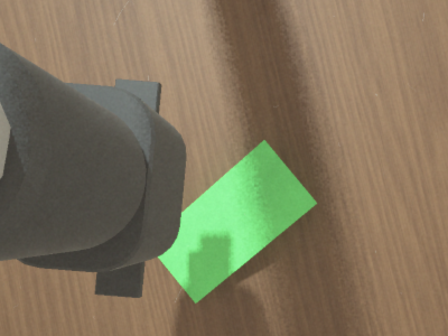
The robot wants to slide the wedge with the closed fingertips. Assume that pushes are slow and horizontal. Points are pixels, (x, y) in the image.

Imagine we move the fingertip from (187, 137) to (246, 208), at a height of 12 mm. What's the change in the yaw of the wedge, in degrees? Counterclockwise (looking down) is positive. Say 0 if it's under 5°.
0
